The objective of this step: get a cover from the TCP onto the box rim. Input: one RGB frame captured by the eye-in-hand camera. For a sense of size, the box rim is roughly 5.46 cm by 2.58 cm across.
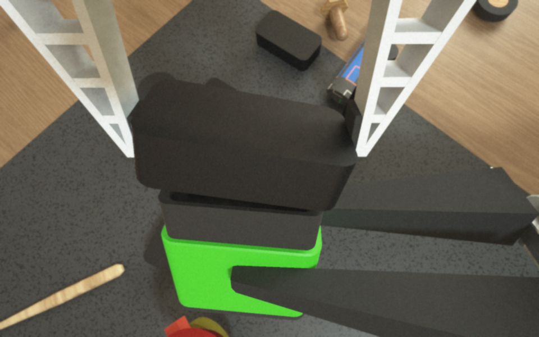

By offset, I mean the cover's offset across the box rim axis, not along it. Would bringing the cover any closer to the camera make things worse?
Yes
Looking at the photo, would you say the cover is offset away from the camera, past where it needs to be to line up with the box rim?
No
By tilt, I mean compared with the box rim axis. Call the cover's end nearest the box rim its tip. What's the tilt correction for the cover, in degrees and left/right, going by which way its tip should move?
8° right
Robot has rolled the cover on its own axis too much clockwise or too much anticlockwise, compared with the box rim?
anticlockwise
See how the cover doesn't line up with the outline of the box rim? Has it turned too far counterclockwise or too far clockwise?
counterclockwise
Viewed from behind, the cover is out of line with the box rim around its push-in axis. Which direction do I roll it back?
Clockwise
